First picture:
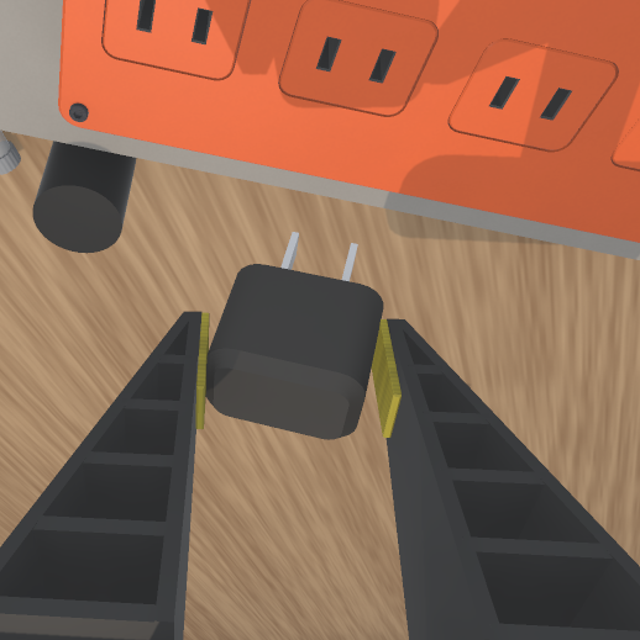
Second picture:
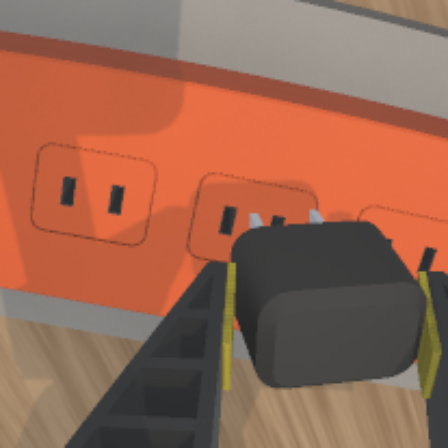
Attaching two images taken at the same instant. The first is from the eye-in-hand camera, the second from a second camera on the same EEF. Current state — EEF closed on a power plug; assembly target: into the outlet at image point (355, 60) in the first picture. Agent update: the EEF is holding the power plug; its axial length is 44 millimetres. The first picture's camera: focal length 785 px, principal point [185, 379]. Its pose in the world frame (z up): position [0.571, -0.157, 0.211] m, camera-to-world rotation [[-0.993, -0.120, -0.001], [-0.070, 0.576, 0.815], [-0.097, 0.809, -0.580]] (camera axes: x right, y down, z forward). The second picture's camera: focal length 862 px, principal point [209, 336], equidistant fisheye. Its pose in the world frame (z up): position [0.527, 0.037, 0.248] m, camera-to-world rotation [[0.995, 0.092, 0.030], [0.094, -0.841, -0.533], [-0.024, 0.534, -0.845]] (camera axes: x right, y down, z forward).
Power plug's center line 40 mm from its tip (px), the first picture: [283, 387]
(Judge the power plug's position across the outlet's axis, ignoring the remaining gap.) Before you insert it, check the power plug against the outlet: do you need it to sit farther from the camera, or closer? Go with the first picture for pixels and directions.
Closer
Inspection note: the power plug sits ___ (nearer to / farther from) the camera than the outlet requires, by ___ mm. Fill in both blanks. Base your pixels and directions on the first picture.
Farther from, 18 mm
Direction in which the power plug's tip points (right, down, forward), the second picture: [-0.17, -0.56, 0.81]
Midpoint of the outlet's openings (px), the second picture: [251, 225]
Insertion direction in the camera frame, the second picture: [0.02, -0.53, 0.85]
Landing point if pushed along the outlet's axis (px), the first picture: [322, 130]
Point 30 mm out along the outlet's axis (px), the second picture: [254, 280]
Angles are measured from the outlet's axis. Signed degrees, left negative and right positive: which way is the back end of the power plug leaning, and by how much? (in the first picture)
-11°
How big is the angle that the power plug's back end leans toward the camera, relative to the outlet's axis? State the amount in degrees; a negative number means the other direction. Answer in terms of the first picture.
4
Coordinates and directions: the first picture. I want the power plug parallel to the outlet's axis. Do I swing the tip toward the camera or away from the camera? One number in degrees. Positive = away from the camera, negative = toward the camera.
-4
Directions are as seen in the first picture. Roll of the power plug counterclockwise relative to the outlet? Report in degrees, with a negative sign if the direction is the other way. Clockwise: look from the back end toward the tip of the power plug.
11
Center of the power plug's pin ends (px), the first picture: [323, 247]
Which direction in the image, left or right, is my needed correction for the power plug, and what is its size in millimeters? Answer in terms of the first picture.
Right, 8 mm
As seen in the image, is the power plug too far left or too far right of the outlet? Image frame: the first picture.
Too far left
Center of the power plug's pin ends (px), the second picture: [282, 224]
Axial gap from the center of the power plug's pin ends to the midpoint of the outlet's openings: 41 mm
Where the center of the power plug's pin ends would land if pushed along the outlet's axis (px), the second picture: [274, 156]
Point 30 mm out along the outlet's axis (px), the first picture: [359, 143]
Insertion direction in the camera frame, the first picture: [0.10, -0.81, 0.58]
